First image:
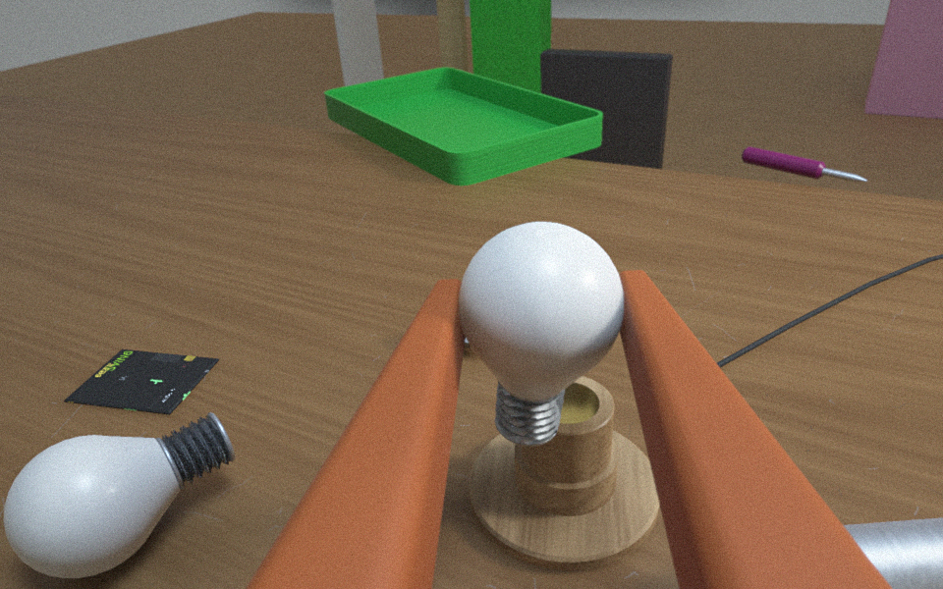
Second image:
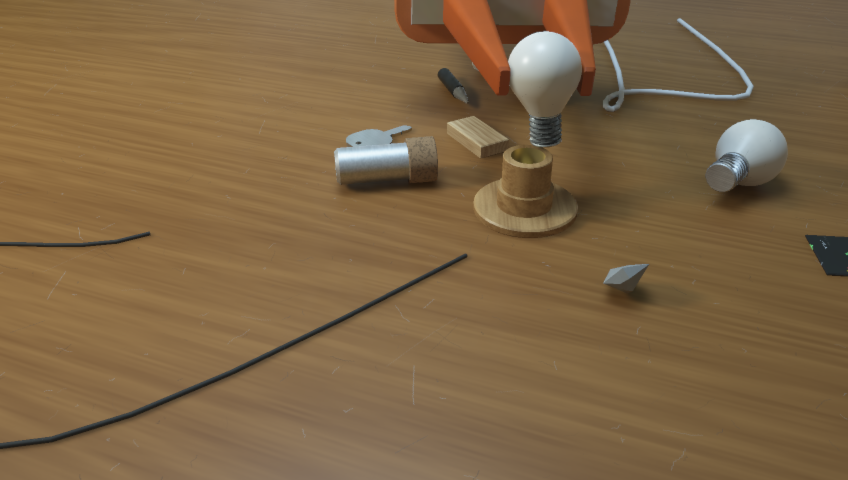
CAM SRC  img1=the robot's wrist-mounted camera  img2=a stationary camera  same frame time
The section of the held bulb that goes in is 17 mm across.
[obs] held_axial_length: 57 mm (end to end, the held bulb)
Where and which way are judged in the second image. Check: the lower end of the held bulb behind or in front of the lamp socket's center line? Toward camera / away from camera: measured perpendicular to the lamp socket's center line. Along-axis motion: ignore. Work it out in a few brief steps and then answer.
The second image: bottom at (545, 141), lamp socket at (528, 155)
The first image: bottom at (526, 423), lamp socket at (566, 401)
Let g be the gap along the axis, d the offset away from the second image's camera, and s the offset to the right in the second image
s ≈ 8.5 mm
In the second image it looks 7.9 mm out along the axis: 0.89 g + 0.46 d - 0.01 s = 7.9
In the first image it looks -6.0 mm out along the axis: 0.76 g - 0.64 d + 0.09 s = -6.0
Solving: g = 2.2 mm, d = 13.2 mm
Final answer: behind
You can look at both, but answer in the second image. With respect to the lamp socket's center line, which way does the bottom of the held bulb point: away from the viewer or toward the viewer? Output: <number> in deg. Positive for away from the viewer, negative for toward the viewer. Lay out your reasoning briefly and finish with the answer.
Bottom at (545, 141)
50 mm back along its center line: (543, 47)
If it were straight, that would be at (554, 49)
The difference has a component of 2.0 px away from the viewer
At about 0.71 px/mm, that's 2.0 / 0.71 = 2.8 mm
Its back end leans asin(2.8 / 50) = 3° that way, so its bottom points toward the viewer
Final answer: -3
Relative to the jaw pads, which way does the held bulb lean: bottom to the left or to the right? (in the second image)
right
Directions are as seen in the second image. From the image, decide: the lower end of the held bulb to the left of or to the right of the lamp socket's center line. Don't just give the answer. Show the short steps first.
Bottom at (545, 141), lamp socket at (528, 155)
Gap along the axis ≈ 2.1 mm
Pushed straight in, it lands at (545, 145)
Its miss has a component of 16.5 px to the right
Scale that way ≈ 1.93 px/mm
Offset = 16.5 / 1.93 = 8.5 mm
Final answer: right
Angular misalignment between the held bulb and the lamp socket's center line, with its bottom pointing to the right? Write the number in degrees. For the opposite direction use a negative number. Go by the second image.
6
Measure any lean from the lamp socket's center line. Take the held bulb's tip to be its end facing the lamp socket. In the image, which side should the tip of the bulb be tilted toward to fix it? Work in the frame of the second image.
Left
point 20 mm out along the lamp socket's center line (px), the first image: (568, 342)
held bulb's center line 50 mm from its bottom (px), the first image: (545, 262)
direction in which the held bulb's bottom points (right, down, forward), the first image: [-0.03, 0.81, 0.58]
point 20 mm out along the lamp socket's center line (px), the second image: (530, 120)
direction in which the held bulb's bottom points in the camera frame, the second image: [0.11, 0.86, 0.50]
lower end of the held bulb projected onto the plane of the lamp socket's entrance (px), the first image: (526, 429)
